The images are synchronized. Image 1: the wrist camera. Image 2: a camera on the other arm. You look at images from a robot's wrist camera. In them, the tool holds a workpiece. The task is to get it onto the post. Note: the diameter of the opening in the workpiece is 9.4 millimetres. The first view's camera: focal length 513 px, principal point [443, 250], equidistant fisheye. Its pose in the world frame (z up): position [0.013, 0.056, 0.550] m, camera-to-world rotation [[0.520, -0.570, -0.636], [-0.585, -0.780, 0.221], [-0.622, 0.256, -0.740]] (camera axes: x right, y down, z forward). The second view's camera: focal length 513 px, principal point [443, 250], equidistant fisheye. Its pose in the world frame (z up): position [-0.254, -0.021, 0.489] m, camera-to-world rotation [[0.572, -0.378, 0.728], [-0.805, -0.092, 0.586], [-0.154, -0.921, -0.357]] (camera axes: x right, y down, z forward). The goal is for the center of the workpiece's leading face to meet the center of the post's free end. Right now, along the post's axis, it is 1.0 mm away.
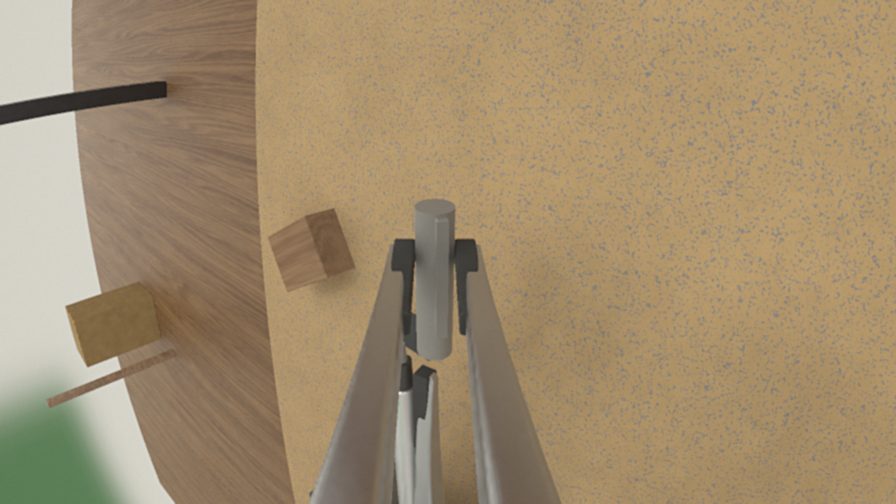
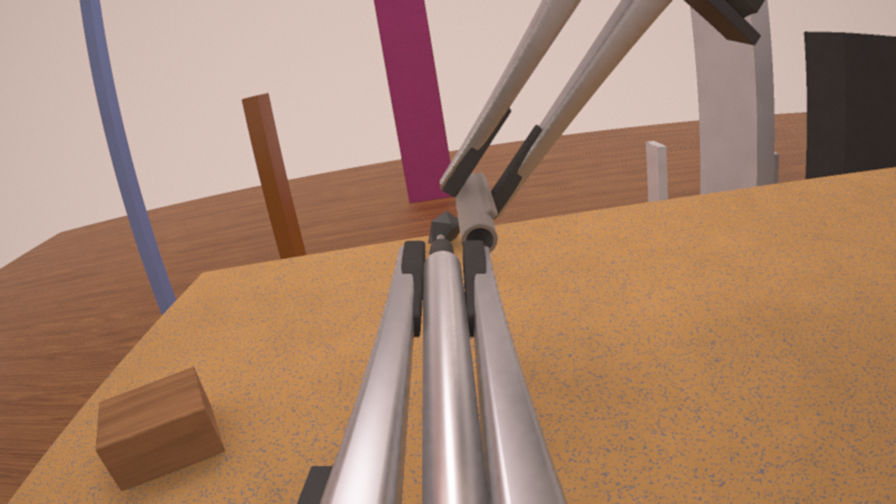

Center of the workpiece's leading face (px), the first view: [434, 350]
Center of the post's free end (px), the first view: [401, 343]
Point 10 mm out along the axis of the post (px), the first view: [400, 320]
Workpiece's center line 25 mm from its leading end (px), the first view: [434, 289]
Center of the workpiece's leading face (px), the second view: [479, 240]
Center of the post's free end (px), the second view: [440, 237]
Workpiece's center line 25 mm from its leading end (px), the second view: [473, 211]
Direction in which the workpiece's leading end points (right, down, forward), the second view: [0.03, 0.45, -0.89]
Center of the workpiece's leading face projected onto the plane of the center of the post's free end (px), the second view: [480, 241]
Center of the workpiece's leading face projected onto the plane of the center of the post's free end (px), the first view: [434, 352]
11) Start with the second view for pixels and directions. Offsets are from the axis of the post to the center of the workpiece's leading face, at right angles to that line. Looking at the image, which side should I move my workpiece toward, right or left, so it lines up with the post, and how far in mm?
Left, 12.7 mm
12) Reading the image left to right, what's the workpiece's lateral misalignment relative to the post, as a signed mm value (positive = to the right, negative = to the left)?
+12.7 mm
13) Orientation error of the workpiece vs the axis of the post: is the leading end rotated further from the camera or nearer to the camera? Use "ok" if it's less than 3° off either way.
ok
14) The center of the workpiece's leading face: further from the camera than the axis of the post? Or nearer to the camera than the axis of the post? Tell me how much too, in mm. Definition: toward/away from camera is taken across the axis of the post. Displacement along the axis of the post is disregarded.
3.3 mm further
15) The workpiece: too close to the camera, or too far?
Too far
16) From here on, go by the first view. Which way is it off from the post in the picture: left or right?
Right
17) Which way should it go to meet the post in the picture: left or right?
Left
